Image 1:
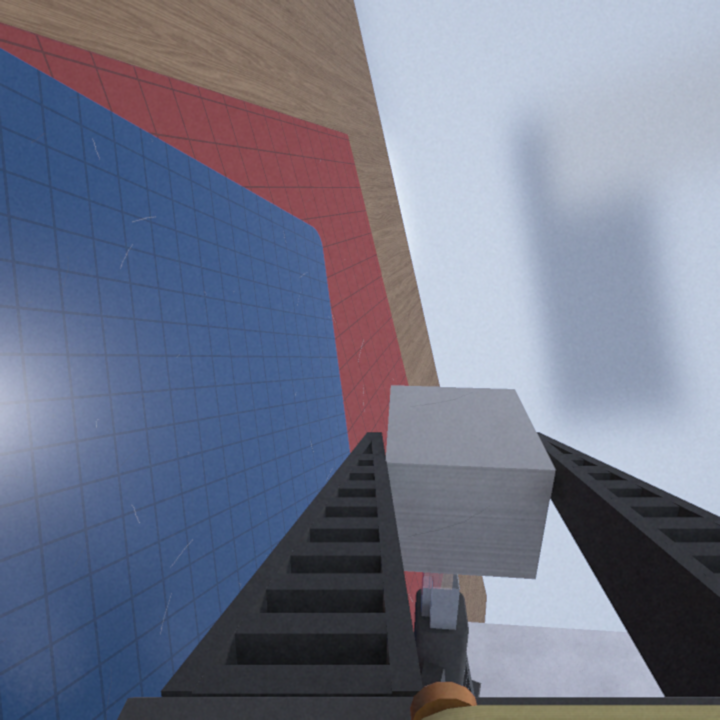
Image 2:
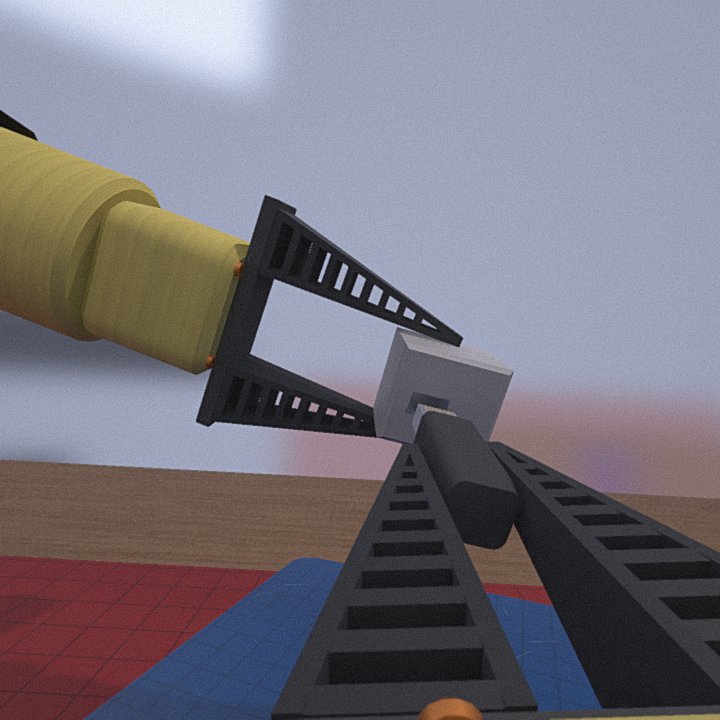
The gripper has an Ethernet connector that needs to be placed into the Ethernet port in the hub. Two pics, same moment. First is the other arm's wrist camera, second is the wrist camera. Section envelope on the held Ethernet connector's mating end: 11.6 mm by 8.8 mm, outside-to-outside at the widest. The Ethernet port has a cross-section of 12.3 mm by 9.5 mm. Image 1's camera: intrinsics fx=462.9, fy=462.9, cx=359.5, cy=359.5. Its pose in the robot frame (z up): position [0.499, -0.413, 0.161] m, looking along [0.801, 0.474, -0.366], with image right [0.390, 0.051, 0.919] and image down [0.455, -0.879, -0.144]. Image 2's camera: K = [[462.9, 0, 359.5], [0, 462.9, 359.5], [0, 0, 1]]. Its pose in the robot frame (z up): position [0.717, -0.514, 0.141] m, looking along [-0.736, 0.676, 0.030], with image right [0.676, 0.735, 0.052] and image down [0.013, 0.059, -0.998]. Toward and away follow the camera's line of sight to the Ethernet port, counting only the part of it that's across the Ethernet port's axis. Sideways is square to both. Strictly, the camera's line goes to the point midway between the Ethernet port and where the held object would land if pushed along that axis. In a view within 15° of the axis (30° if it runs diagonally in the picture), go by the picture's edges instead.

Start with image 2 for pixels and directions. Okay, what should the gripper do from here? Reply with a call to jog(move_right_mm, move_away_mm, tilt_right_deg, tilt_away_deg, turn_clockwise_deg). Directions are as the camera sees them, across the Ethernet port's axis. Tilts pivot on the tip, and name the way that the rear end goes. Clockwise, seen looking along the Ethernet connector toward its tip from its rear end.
jog(0.0, 0.0, 0, 0, 0)
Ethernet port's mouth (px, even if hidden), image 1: (447, 537)
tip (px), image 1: (444, 568)
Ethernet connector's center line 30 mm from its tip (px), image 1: (438, 647)
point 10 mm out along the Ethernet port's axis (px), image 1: (444, 567)
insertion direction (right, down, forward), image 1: [-0.01, -0.93, -0.38]
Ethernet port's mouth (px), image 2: (427, 406)
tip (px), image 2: (433, 417)
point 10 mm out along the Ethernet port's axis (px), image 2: (432, 417)
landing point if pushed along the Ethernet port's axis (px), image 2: (427, 406)
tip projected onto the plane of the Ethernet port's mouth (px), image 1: (447, 537)
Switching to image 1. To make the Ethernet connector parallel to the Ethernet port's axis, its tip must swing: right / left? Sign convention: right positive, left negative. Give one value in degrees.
0
